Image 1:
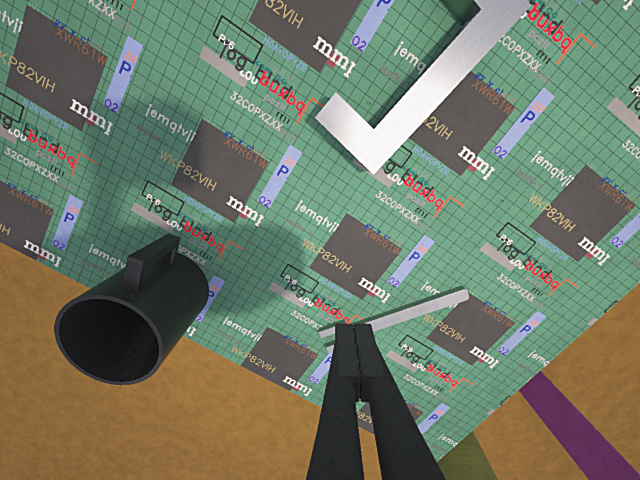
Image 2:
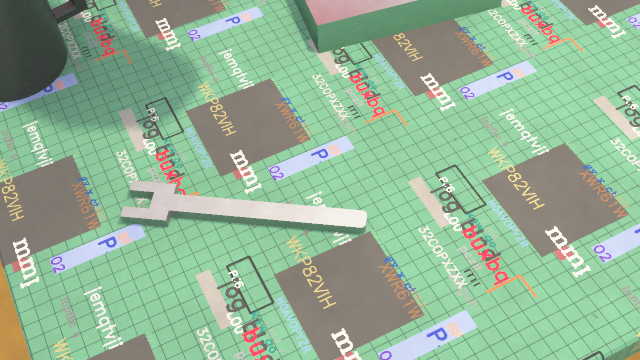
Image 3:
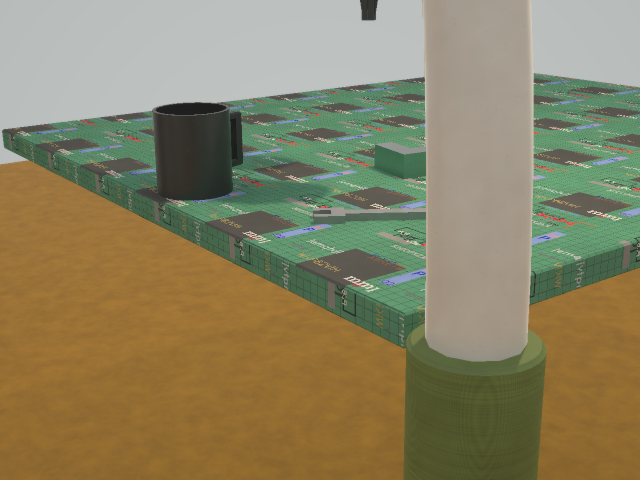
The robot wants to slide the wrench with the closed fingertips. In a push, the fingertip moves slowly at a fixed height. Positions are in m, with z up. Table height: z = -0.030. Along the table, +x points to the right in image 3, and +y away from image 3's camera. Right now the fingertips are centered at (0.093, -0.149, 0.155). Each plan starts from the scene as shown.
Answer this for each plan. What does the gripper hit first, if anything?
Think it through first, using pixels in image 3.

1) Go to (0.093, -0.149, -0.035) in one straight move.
Path of the gripper's tip: (368, 20) to (367, 191)
Height above the table: 0.185 m to -0.005 m
After 0.186 m, a finger hits the table at (363, 185).
Answer: The table

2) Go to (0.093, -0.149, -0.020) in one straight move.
Path of the gripper's tip: (368, 20) to (367, 178)
Height above the table: 0.185 m to 0.010 m
Nothing is in the way.
Answer: Nothing

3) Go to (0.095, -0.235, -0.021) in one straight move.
Path of the gripper's tip: (368, 20) to (373, 199)
Height above the table: 0.185 m to 0.009 m
Nothing is in the way.
Answer: Nothing
